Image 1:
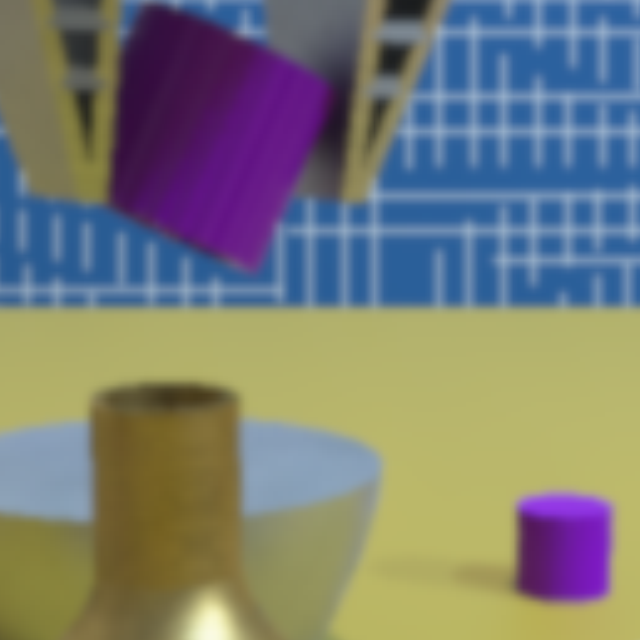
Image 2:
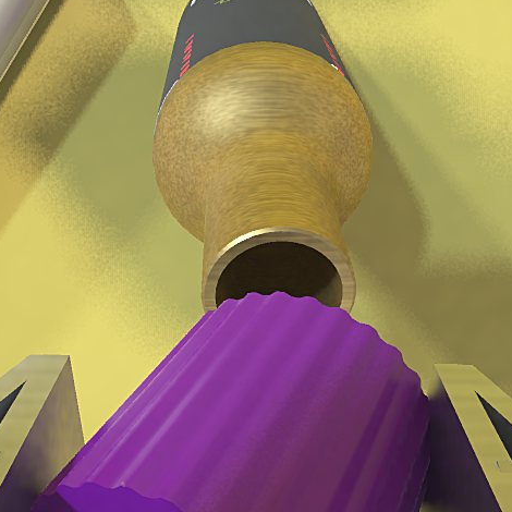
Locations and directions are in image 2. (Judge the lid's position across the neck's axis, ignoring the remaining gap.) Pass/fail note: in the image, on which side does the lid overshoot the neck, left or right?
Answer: Right
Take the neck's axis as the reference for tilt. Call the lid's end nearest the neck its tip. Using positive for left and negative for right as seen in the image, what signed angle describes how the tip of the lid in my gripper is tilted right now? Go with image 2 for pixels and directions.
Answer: -27°
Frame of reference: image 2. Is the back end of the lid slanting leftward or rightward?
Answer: It slants leftward.
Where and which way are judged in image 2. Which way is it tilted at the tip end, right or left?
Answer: right
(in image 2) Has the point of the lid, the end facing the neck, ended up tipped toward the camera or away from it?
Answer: Away from it
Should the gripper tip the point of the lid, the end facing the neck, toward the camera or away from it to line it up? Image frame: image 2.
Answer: Toward the camera
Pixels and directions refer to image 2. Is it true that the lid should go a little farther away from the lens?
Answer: Yes
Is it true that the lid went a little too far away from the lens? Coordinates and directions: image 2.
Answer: No
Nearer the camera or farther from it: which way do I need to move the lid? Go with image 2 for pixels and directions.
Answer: Farther from it.
